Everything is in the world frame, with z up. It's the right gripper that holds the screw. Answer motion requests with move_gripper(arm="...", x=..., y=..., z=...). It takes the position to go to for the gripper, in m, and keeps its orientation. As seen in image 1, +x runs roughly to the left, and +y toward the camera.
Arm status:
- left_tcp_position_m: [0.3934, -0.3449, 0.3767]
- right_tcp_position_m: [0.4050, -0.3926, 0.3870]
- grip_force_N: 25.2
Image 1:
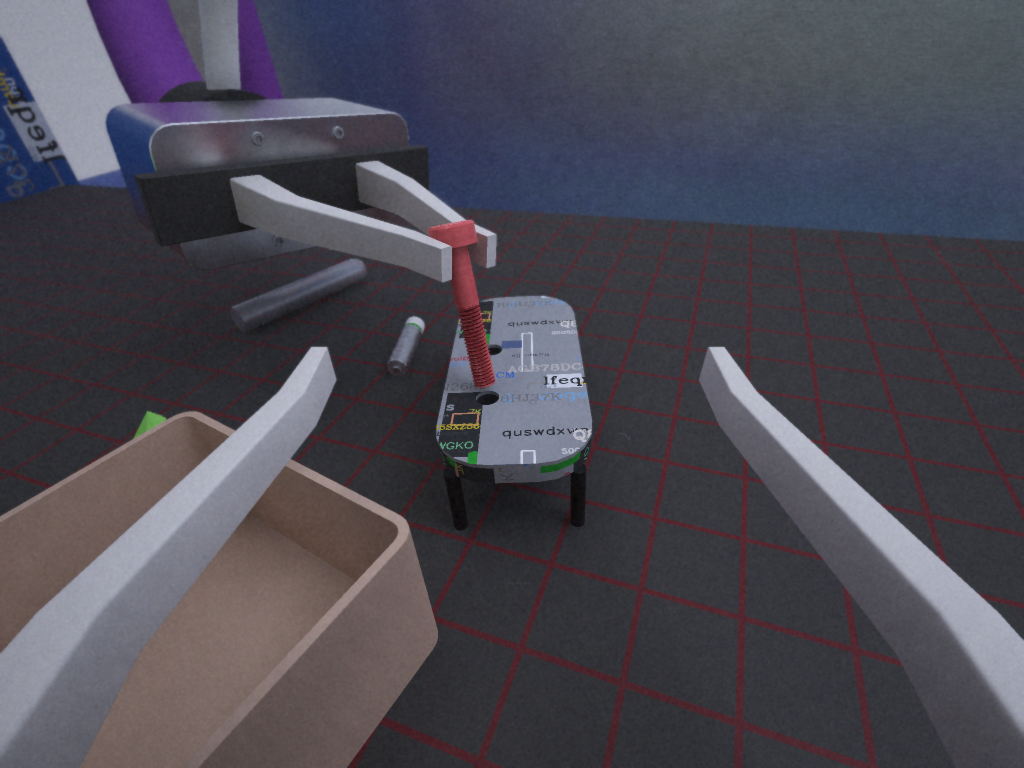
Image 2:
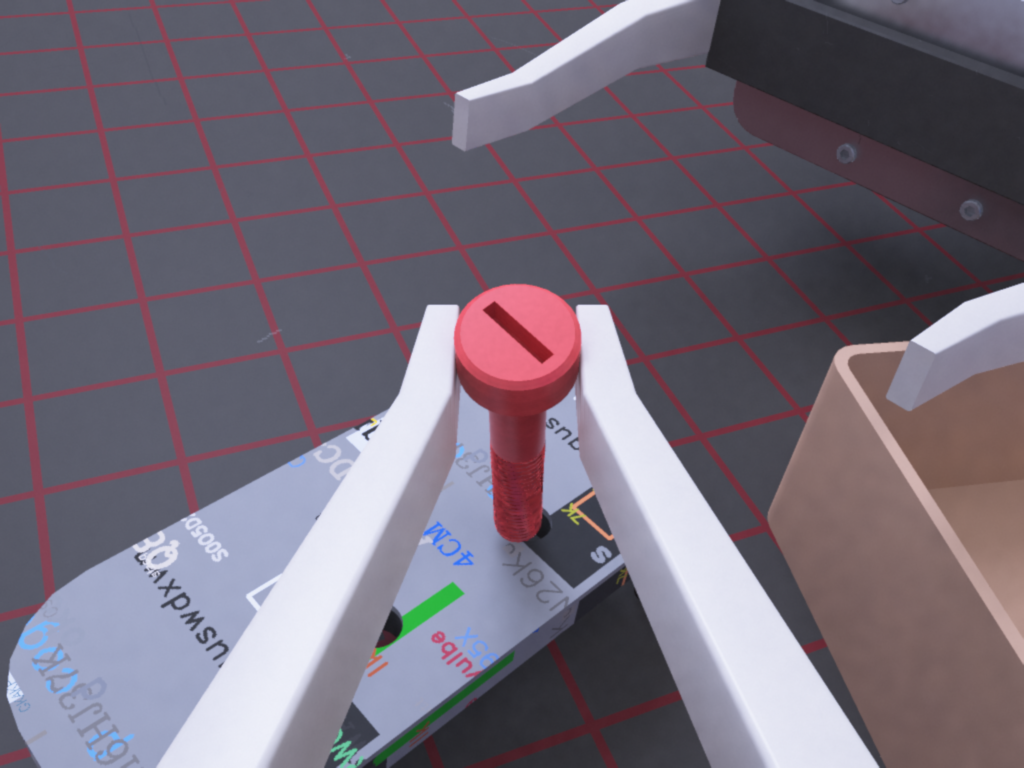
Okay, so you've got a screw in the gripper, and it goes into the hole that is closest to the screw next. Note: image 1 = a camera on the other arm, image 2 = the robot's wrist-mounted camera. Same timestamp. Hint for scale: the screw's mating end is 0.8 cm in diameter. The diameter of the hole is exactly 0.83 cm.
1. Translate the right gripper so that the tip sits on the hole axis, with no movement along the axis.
move_gripper(arm="right", x=0.4045, y=-0.3890, z=0.3870)
